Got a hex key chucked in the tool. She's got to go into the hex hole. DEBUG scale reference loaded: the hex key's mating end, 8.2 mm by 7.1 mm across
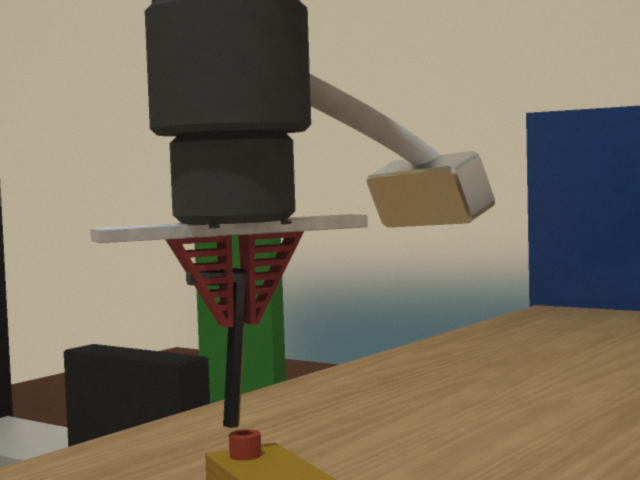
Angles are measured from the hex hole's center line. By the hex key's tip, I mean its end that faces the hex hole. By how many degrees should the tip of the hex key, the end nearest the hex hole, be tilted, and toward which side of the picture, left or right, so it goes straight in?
5° to the right

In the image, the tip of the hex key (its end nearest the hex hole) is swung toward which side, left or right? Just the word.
left

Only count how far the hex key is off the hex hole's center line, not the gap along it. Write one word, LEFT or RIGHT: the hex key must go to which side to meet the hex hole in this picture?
RIGHT

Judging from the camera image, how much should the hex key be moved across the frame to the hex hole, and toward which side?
6.1 mm toward the right
